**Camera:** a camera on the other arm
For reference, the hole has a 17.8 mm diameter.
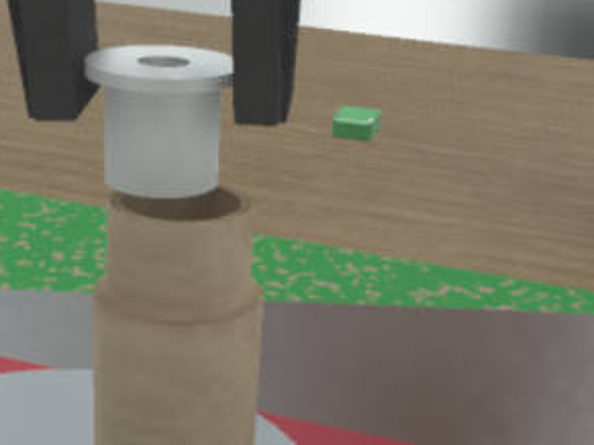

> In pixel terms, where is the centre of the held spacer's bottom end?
(161,180)
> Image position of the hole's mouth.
(180,200)
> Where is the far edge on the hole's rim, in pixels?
(180,181)
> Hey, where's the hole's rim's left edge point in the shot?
(120,198)
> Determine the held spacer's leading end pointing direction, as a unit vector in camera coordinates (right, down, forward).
[-0.06, 0.93, 0.37]
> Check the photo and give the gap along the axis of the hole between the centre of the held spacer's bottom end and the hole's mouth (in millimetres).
1.5 mm
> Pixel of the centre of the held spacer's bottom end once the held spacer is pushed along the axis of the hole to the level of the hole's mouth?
(161,190)
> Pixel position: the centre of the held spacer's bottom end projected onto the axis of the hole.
(181,190)
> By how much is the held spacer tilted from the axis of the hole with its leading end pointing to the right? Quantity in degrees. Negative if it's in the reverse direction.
0
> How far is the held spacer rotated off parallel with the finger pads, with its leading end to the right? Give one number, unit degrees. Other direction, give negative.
-3
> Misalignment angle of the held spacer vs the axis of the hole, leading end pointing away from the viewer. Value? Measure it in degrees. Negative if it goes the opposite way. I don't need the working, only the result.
-1
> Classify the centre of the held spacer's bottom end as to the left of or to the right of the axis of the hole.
Left
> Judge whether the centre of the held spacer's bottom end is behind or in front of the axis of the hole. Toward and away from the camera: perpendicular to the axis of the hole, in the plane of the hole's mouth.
Behind
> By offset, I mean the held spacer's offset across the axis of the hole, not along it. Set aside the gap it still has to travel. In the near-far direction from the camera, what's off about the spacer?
It's too far from the camera.
